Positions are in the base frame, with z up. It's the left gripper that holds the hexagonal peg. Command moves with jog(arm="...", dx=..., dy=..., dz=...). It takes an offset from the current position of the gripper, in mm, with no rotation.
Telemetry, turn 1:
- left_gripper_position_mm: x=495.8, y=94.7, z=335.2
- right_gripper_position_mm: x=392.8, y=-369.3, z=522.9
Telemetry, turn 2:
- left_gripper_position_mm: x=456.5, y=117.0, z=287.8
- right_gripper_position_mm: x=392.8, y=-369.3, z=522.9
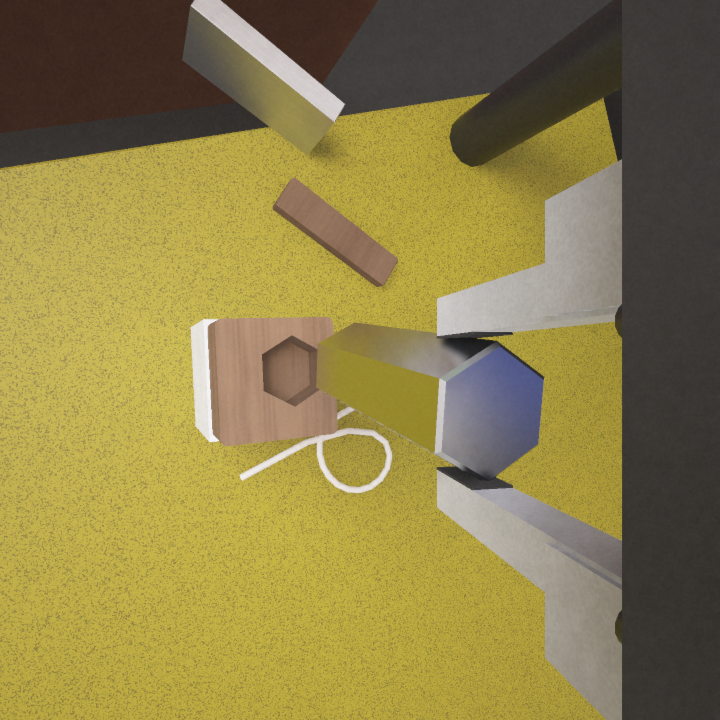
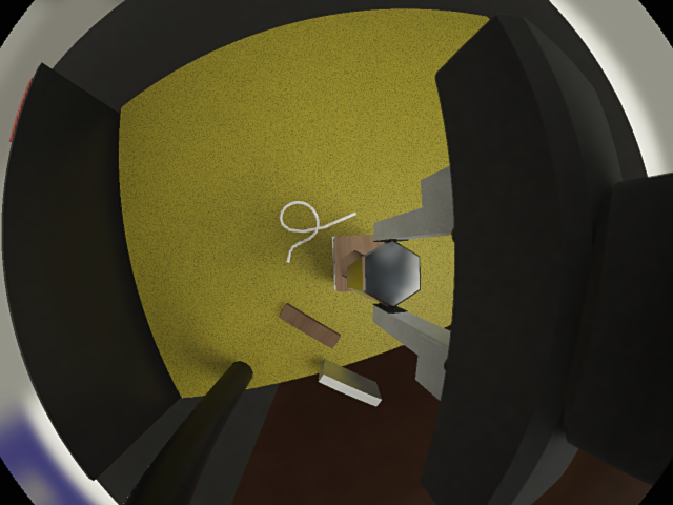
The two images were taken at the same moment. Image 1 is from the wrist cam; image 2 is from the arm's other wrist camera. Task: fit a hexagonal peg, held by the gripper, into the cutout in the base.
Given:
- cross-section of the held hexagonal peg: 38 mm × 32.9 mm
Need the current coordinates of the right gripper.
x=392.8, y=-369.3, z=522.9
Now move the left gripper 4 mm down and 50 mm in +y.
jog(arm="left", dx=0.0, dy=50.0, dz=-4.0)
